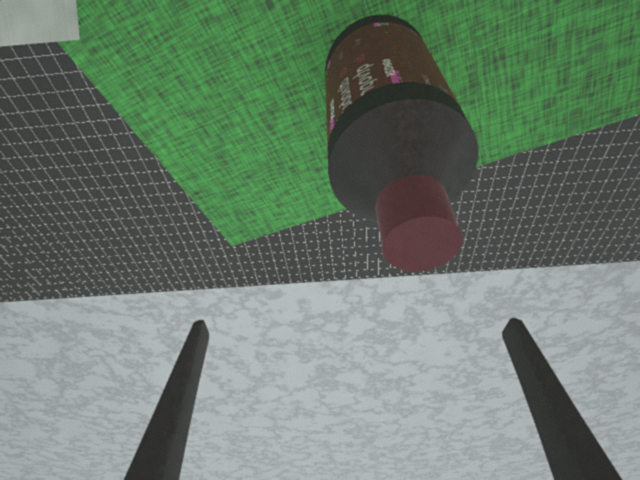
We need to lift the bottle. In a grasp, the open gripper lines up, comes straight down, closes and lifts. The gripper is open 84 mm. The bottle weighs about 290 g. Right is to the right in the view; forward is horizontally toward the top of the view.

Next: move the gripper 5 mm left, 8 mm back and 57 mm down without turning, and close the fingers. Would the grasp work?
No

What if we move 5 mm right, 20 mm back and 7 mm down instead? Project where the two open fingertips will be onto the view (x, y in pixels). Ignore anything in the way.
(238, 342) and (492, 340)

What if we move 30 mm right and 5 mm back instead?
(312, 337) and (600, 335)

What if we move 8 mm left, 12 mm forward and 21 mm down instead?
(187, 245) and (469, 243)
